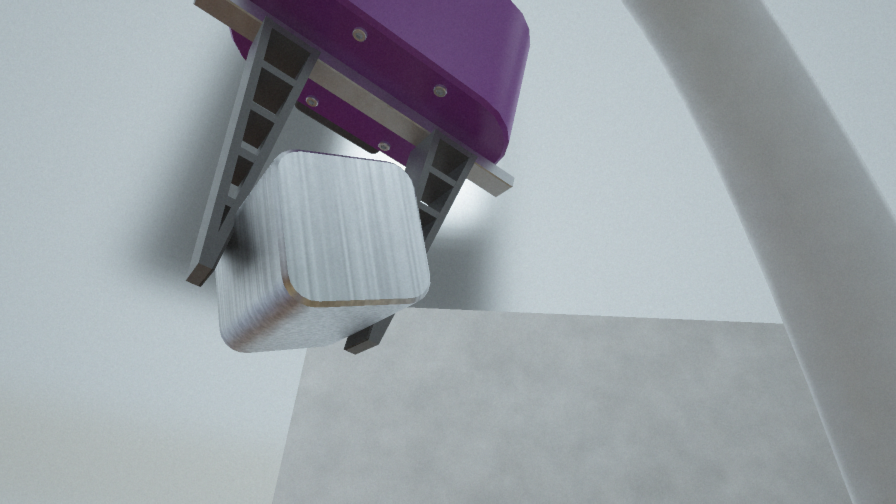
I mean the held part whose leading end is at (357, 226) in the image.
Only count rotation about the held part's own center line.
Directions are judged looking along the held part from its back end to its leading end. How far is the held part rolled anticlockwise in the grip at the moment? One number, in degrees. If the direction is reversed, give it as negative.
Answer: -27
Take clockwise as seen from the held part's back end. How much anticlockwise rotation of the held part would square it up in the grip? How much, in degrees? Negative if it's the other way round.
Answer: +27
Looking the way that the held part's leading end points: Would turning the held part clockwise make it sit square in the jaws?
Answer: no
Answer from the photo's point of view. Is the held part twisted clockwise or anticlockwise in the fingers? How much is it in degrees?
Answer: anticlockwise, 27°
